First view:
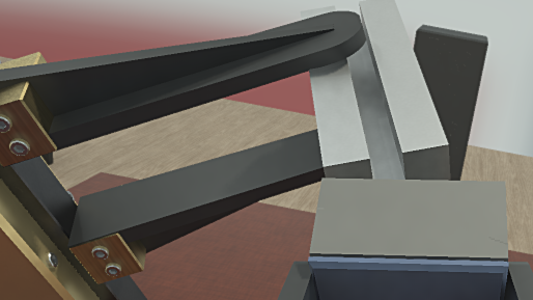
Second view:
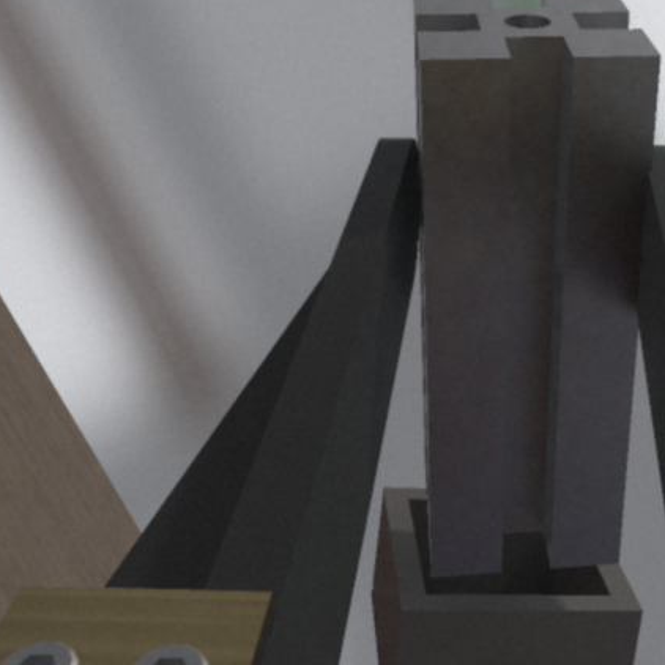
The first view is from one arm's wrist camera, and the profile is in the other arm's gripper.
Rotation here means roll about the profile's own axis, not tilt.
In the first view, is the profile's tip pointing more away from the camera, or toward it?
toward
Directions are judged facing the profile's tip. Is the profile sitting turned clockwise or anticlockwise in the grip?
clockwise
